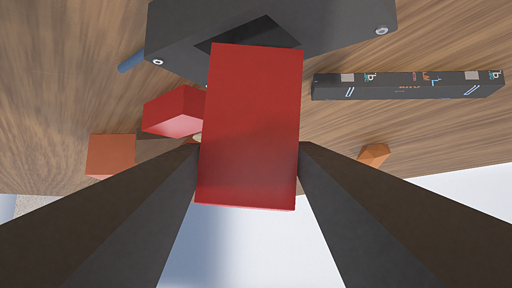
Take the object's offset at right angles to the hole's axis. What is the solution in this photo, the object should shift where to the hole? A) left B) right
A
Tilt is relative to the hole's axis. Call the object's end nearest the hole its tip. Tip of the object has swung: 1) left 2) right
2
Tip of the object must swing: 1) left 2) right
1
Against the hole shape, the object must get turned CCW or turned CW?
CCW
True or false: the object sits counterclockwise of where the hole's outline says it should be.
False.
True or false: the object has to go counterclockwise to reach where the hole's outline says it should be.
True.
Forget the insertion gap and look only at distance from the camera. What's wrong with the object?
Too close to the camera.
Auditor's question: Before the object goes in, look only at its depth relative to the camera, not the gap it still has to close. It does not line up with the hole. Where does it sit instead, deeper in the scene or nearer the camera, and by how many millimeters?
Nearer the camera, 3.4 mm
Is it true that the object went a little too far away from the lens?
No
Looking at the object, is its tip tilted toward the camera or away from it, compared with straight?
toward
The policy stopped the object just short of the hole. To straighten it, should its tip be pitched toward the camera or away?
Its tip should be pitched away from the camera.
